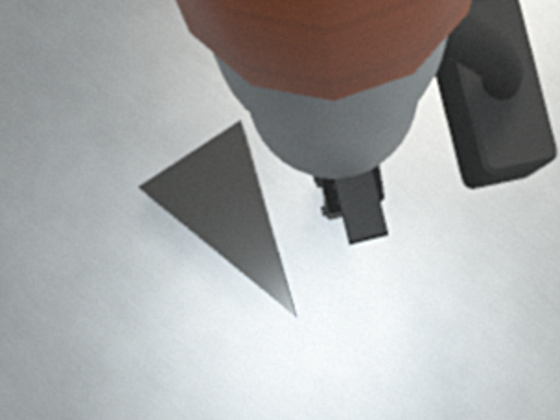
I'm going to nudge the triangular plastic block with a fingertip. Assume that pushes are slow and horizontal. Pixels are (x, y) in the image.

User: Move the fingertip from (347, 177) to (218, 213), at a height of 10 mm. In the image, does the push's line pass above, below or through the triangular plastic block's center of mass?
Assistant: Through it

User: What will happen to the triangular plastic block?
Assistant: It slides along with almost no turn.
